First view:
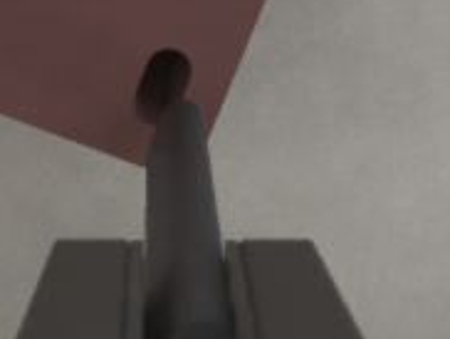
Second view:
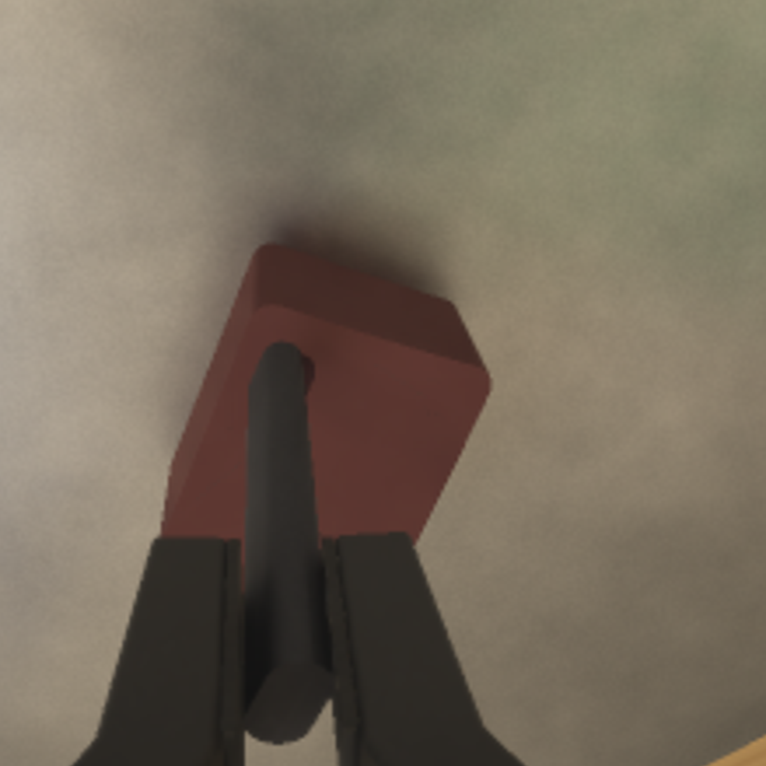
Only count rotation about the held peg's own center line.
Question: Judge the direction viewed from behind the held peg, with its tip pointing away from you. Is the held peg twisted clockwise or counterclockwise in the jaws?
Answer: clockwise
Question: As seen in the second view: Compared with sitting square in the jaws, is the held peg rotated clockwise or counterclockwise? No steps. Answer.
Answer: clockwise
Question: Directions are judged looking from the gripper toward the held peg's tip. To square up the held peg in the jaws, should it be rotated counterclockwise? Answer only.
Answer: yes
